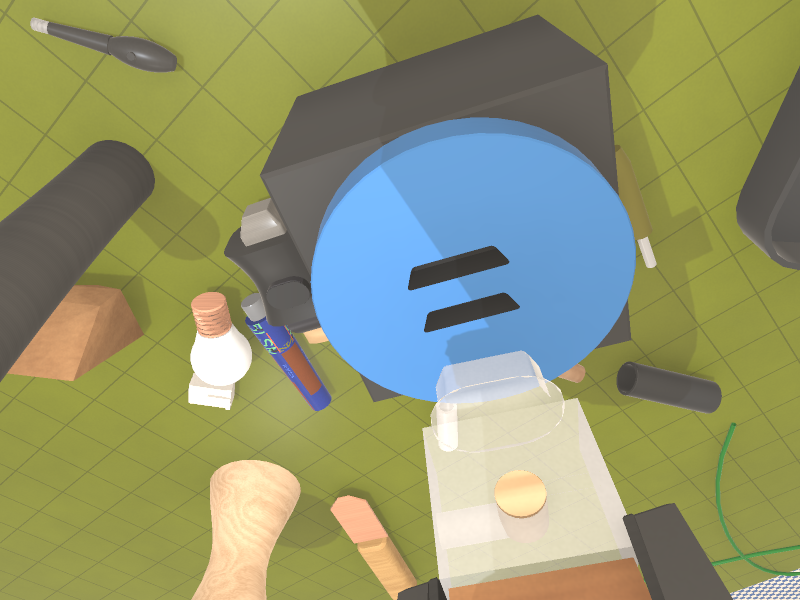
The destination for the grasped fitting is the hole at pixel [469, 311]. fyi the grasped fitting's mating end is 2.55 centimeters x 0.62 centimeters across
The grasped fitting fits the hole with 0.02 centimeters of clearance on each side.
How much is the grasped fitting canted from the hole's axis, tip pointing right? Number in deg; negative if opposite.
-1.7
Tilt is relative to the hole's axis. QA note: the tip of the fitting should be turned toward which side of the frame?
Right
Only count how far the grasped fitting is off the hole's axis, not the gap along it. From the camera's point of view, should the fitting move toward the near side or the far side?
Toward the near side.
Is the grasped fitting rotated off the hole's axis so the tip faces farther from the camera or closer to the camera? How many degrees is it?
1.5 degrees closer
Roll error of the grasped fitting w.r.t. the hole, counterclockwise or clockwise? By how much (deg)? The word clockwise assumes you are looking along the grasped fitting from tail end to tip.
4.9 degrees clockwise
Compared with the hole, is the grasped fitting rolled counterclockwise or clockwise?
Clockwise
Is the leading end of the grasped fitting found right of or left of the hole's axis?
Right
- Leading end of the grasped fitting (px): (484, 366)
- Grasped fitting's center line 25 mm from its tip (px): (506, 452)
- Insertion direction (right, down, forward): [-0.03, -0.59, 0.81]
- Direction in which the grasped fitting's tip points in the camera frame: [-0.06, -0.60, 0.80]
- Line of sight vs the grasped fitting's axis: 45.6 degrees
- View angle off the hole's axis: 38.1 degrees
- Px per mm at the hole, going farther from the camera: 3.0
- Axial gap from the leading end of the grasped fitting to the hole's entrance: 15 mm
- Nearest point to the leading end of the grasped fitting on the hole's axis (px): (477, 350)
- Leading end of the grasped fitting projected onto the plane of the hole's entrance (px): (476, 327)
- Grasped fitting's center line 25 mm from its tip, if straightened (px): (502, 450)
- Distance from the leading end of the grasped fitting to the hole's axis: 6 mm
